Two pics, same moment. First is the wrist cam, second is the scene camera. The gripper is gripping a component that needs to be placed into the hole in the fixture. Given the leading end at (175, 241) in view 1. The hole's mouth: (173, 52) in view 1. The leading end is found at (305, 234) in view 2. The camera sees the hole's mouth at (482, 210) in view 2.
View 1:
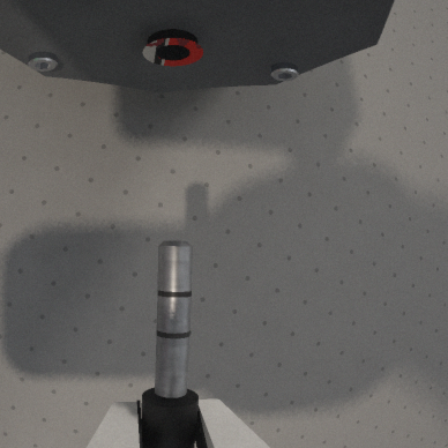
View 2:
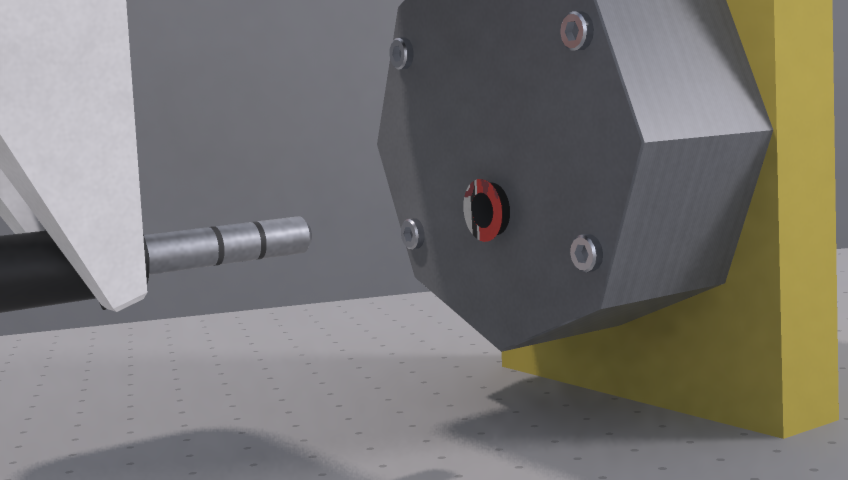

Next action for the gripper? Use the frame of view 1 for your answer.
It's lined up and straight, so guide it straight in.
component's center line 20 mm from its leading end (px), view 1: (172, 347)
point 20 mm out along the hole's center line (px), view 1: (175, 145)
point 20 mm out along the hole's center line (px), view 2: (394, 221)
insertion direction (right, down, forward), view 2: [0.82, -0.12, 0.56]
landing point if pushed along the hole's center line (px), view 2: (482, 210)
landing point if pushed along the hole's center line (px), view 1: (172, 53)

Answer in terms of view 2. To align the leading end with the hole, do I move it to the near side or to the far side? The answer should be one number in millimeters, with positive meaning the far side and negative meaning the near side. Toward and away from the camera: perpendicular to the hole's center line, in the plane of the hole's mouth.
0
